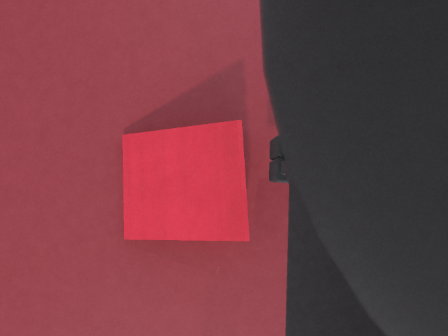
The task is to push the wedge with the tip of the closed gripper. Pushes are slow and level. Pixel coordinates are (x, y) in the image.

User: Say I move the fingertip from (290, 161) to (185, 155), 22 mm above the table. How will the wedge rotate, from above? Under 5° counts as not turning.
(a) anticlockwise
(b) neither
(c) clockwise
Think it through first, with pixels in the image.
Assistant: In the image, it goes mostly left.
The center of mass is at (197, 182).
The push's line passes above the center of mass.
Pushing left, above the center of mass, turns it counterclockwise.
Answer: a
